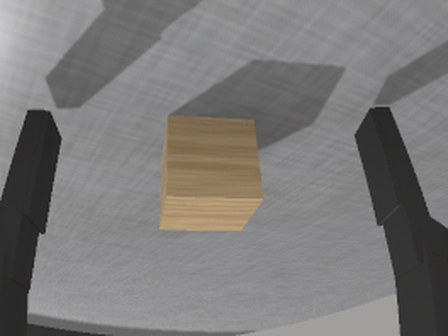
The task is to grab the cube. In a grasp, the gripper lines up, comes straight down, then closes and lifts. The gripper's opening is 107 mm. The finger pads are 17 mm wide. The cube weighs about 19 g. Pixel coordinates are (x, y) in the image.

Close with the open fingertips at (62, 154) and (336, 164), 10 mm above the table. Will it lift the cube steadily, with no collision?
Yes
